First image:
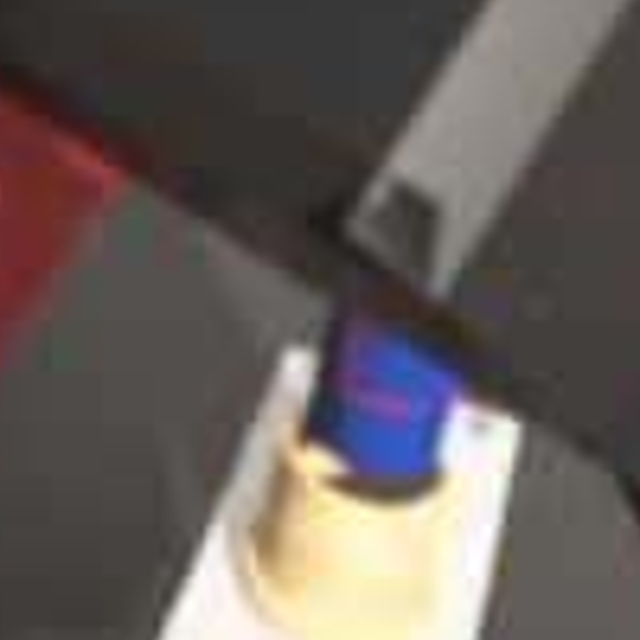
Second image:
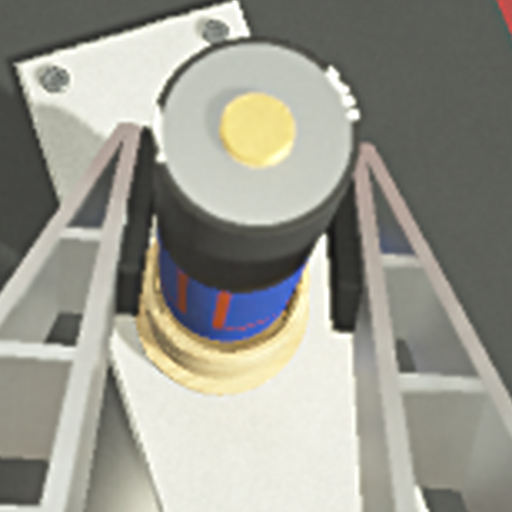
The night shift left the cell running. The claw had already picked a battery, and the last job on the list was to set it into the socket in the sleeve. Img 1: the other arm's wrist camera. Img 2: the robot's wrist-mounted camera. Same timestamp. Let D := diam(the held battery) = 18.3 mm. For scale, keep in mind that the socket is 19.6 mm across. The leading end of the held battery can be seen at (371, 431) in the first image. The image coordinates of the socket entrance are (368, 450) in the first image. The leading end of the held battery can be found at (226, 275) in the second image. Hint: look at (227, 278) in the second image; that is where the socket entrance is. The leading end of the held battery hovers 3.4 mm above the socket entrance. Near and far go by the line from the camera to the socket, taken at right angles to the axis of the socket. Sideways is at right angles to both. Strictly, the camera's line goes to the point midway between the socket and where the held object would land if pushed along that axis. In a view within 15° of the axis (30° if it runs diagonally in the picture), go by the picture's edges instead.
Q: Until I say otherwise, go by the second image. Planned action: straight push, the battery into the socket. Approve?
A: Yes. It's lined up and straight, so guide it straight in.
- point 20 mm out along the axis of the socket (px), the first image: (401, 333)
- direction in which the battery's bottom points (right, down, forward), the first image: [-0.09, 0.87, 0.48]
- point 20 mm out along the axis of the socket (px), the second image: (233, 247)
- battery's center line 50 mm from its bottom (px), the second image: (246, 178)
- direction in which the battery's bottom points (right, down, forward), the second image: [-0.08, 0.27, 0.96]
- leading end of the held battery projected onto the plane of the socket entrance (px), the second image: (225, 280)
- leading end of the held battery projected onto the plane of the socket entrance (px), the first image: (366, 450)
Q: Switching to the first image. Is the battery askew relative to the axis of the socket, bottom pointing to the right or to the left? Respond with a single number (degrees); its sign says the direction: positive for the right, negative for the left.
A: 0
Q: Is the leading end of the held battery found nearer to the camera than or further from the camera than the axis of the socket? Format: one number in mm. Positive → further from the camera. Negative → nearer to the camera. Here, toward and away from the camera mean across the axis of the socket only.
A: -0.2
